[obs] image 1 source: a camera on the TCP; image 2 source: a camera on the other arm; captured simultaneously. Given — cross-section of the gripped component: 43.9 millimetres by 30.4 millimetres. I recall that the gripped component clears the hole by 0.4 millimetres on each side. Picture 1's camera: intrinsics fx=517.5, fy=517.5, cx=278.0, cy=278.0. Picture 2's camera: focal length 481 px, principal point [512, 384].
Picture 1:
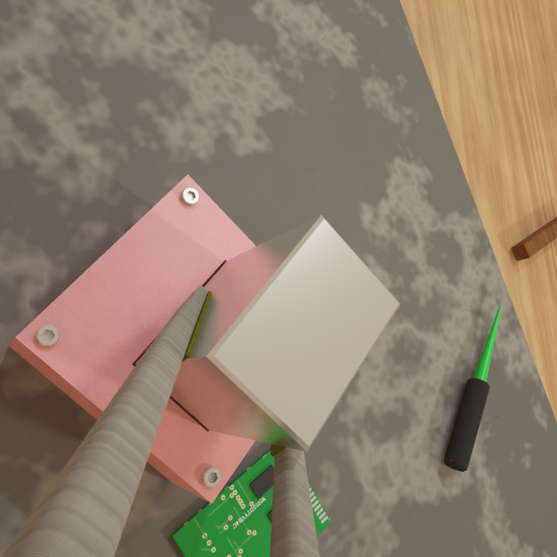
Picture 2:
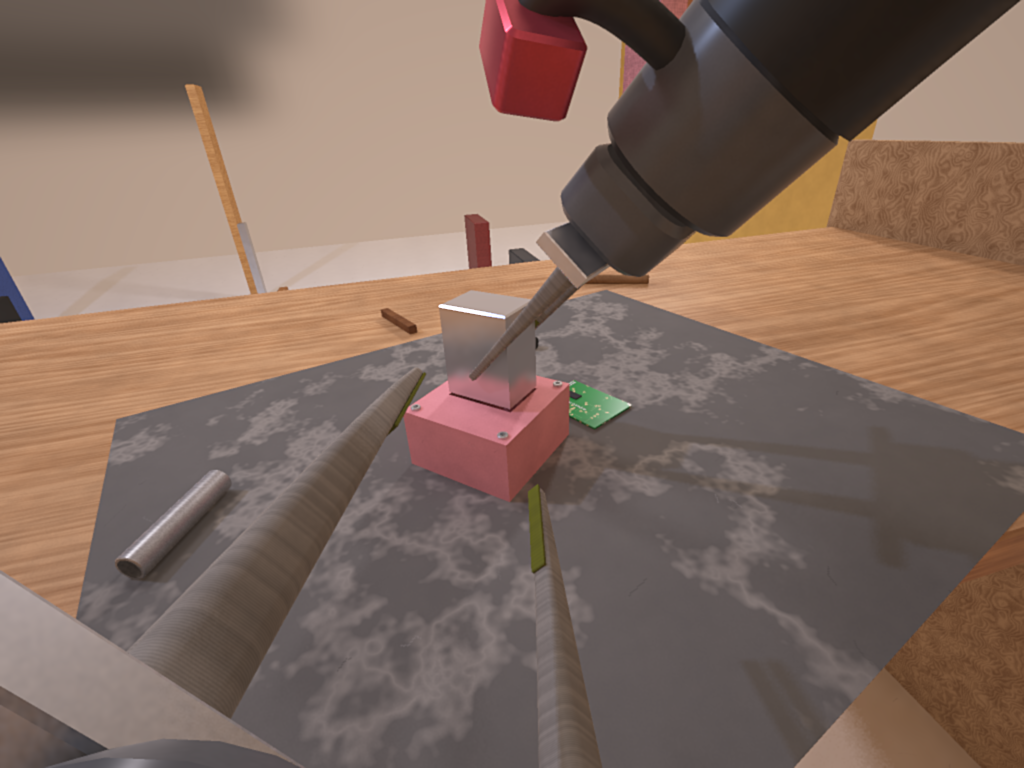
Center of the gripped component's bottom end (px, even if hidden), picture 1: [218, 342]
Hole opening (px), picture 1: [216, 342]
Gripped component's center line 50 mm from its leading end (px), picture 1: [302, 328]
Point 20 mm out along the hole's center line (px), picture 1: [244, 338]
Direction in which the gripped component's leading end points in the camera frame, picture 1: [-0.49, 0.17, 0.85]
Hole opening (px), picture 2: [493, 391]
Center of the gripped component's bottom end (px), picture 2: [493, 390]
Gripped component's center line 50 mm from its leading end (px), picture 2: [487, 312]
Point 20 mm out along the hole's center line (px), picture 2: [490, 362]
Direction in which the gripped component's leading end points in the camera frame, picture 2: [0.05, 0.88, 0.48]
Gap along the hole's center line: 1.1 mm
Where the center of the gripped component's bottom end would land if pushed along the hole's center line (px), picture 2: [493, 391]
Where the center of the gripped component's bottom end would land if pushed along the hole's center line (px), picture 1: [216, 342]
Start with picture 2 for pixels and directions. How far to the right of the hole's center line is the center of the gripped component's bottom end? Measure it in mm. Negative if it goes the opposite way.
0.0
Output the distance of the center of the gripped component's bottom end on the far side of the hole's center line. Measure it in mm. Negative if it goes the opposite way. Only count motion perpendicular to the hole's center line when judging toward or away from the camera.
-0.1
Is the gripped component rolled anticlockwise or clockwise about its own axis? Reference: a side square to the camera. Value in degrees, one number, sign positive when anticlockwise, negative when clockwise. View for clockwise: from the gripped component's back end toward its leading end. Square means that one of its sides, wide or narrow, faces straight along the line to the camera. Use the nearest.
-35.8
